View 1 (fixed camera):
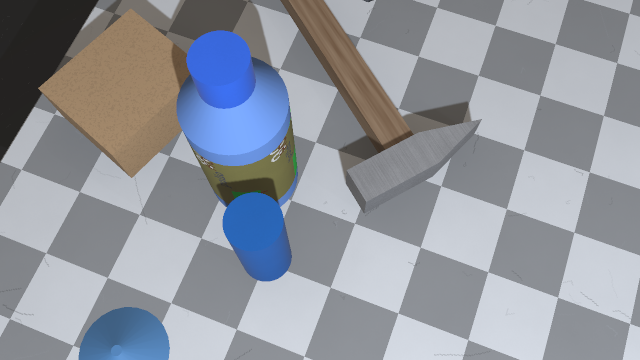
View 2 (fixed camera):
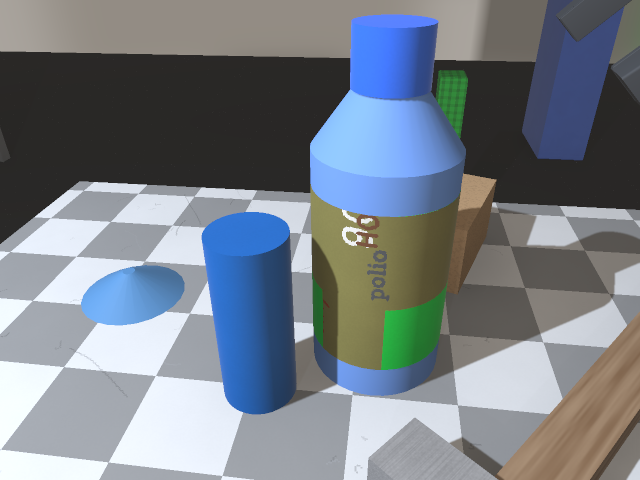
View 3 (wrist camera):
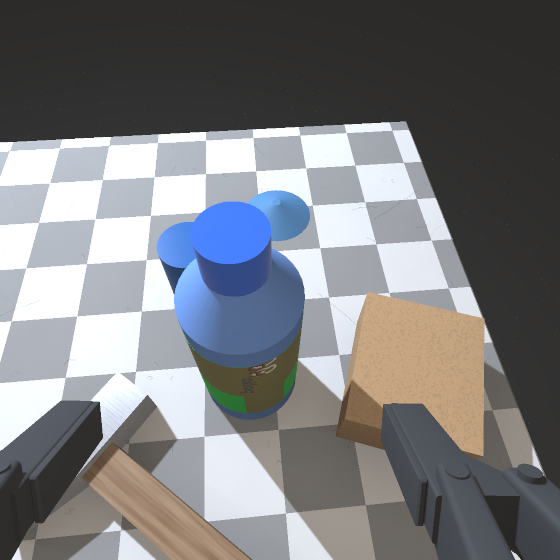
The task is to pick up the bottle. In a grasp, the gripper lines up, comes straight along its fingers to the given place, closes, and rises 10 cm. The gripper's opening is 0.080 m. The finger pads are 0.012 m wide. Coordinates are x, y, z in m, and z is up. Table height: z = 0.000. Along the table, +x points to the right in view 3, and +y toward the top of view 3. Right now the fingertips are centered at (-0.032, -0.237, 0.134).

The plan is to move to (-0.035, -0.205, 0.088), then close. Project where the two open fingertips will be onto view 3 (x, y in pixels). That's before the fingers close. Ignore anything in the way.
(150, 368) and (341, 370)

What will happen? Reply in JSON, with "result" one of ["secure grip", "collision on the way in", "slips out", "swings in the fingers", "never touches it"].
{"result": "slips out"}

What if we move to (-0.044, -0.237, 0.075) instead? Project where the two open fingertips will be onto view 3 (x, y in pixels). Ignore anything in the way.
(122, 457) and (321, 458)

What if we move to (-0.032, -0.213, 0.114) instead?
(135, 365) and (361, 367)

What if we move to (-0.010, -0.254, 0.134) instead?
(170, 487) and (472, 489)

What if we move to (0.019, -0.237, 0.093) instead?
(279, 448) and (497, 449)

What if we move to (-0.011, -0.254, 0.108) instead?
(185, 496) and (439, 498)

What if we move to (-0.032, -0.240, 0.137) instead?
(95, 427) and (385, 429)
